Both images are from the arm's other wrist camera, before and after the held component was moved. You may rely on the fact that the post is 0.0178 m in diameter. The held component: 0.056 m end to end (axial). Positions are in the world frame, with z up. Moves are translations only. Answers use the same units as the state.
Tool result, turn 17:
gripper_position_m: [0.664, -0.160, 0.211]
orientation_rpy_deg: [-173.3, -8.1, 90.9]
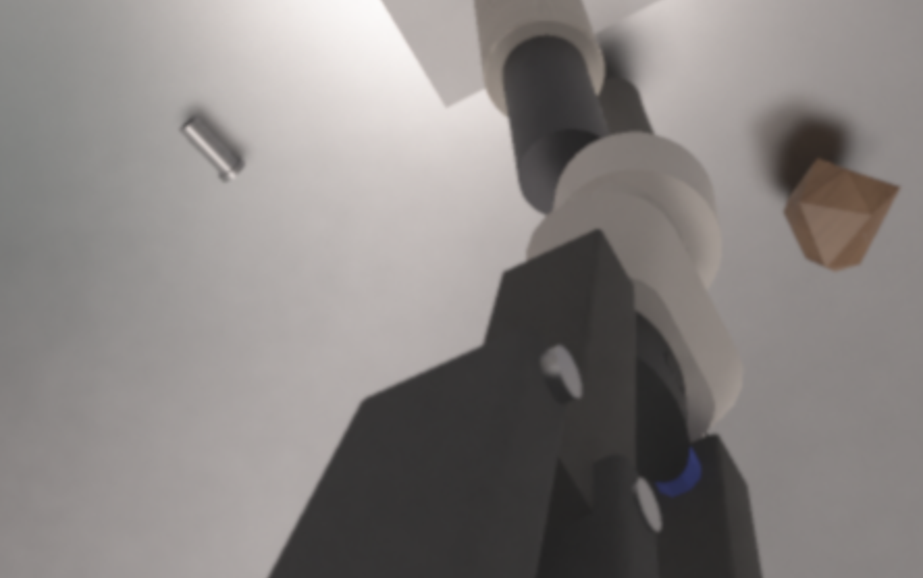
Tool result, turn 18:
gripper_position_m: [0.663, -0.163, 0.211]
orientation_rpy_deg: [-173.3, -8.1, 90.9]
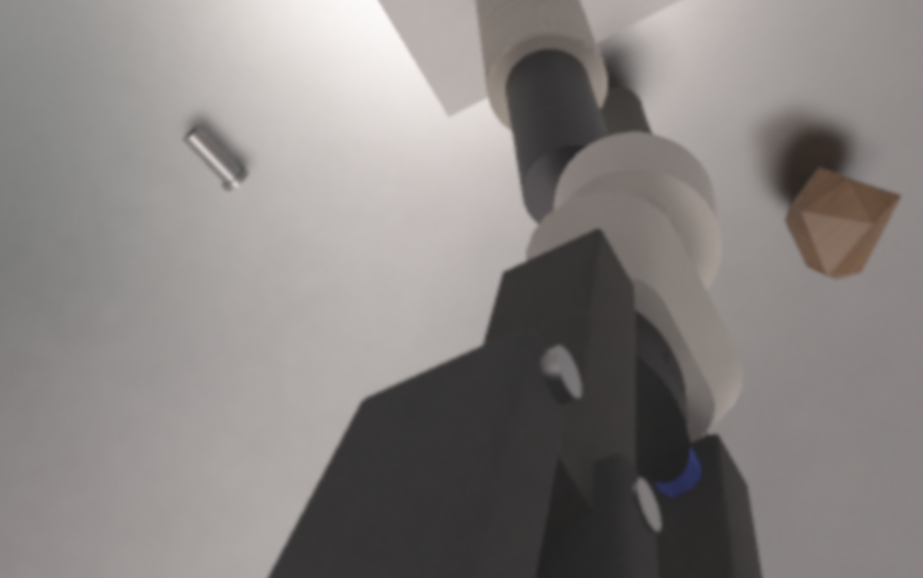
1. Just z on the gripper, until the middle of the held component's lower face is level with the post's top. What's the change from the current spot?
[0.000, 0.000, -0.012]
